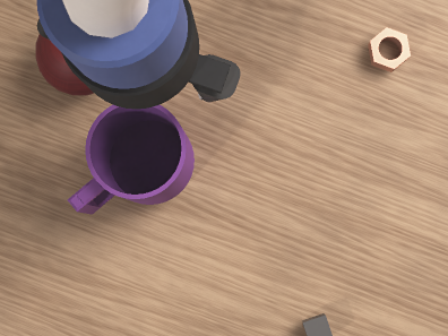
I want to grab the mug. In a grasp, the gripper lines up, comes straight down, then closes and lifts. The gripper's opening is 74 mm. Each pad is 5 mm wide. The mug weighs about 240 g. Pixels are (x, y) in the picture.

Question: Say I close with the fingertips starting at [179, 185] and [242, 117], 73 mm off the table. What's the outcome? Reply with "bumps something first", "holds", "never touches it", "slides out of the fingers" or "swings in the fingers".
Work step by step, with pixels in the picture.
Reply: Way in: a finger hits the mug at [173, 181].
Answer: bumps something first
